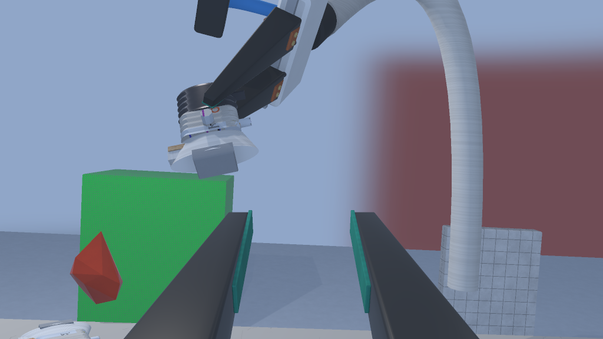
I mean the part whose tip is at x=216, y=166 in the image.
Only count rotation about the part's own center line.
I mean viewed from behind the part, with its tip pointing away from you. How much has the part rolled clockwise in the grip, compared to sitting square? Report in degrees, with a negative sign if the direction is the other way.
20
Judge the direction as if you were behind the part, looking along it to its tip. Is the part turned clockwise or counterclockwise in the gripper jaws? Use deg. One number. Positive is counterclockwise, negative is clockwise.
-20
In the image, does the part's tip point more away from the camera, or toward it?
toward
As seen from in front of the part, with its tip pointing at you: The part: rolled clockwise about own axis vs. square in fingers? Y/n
no
